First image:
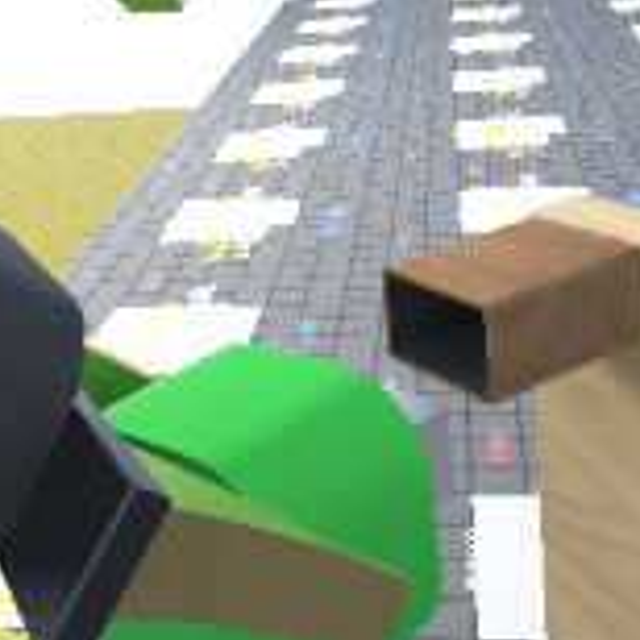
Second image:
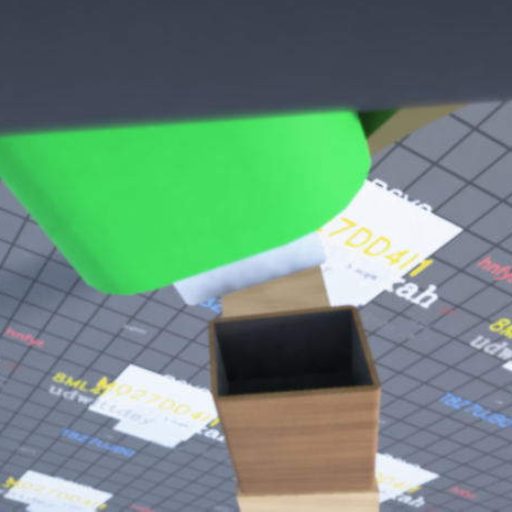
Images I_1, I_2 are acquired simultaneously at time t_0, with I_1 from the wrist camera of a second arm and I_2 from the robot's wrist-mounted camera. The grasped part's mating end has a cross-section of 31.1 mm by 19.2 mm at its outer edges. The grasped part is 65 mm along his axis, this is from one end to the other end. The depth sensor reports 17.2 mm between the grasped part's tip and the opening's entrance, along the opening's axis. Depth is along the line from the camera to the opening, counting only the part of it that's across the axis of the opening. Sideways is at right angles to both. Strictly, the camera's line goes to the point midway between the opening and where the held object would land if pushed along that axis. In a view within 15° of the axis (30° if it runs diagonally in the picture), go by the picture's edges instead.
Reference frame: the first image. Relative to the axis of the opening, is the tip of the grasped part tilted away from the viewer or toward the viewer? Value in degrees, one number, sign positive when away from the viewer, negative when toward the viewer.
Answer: 11.4

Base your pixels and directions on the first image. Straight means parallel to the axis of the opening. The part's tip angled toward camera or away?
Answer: away

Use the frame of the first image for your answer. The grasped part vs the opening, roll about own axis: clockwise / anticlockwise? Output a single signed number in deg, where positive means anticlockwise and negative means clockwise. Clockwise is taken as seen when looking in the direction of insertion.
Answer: 2.5

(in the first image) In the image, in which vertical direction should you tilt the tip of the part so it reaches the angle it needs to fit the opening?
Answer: Down

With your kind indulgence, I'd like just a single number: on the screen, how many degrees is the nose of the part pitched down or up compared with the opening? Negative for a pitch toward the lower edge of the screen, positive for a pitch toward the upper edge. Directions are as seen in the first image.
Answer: +7.8°

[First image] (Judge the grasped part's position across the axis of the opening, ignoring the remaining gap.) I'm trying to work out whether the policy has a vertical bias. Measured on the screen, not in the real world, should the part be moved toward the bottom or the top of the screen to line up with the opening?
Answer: Top

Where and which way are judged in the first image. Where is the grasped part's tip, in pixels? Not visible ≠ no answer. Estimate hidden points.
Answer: (392, 427)

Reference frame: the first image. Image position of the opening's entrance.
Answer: (435, 333)

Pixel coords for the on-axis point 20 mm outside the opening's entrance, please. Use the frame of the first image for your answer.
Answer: (363, 361)

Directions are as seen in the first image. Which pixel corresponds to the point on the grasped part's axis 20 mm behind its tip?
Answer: (332, 469)

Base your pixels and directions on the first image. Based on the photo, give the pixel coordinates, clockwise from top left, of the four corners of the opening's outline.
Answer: (385, 271), (484, 310), (489, 400), (391, 353)

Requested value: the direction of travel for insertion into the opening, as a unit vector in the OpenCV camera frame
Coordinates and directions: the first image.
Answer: [0.84, -0.20, 0.50]

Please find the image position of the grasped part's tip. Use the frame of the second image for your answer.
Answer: (250, 255)

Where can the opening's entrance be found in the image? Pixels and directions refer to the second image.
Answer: (286, 351)

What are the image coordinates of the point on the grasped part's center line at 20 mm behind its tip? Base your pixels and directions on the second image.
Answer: (216, 193)

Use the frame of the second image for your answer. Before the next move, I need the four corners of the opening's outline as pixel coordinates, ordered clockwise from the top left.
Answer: (213, 322), (351, 308), (374, 385), (217, 396)

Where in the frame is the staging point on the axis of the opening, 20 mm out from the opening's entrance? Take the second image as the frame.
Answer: (279, 293)

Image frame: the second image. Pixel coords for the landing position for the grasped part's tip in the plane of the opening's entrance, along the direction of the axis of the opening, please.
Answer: (258, 304)

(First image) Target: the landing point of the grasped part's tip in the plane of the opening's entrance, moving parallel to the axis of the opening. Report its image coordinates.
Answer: (453, 401)
